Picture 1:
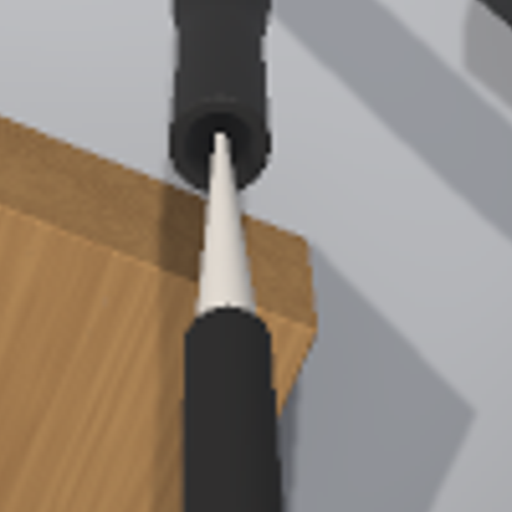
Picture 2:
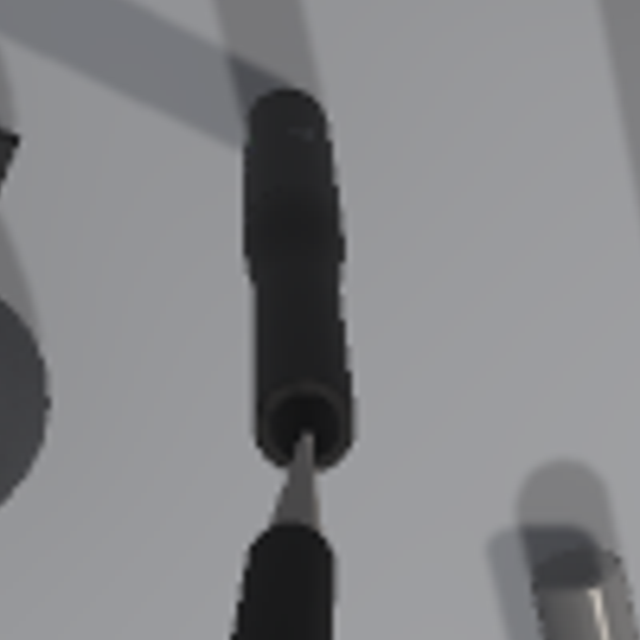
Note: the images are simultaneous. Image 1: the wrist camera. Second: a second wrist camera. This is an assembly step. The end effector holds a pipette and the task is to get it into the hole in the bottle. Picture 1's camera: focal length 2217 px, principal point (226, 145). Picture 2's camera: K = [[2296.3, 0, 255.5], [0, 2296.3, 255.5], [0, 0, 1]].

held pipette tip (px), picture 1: (220, 137)
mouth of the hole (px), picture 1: (219, 146)
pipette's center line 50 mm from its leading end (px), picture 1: (227, 332)
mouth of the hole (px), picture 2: (304, 427)
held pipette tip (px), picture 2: (306, 437)
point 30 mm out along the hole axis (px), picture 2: (310, 523)
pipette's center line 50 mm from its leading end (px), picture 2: (291, 558)
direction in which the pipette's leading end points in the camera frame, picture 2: [0.05, -0.15, 0.99]
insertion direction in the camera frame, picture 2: [0.00, -0.26, 0.97]
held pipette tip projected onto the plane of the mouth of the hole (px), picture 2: (306, 436)
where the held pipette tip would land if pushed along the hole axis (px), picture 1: (220, 136)
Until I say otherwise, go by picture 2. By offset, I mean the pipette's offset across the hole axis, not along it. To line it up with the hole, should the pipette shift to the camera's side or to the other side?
the camera's side
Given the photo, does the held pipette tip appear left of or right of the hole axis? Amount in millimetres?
0 mm
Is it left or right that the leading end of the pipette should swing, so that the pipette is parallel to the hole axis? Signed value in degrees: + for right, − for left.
-2
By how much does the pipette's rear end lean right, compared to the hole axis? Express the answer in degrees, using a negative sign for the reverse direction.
-2
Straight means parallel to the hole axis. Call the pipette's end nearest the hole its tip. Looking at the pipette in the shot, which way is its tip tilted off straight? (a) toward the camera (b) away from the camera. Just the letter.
b
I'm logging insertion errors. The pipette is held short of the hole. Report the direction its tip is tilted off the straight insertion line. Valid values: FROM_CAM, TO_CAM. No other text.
FROM_CAM
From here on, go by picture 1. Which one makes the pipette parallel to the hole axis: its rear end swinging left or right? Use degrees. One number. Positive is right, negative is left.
-1
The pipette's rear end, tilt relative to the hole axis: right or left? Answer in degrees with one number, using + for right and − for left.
1
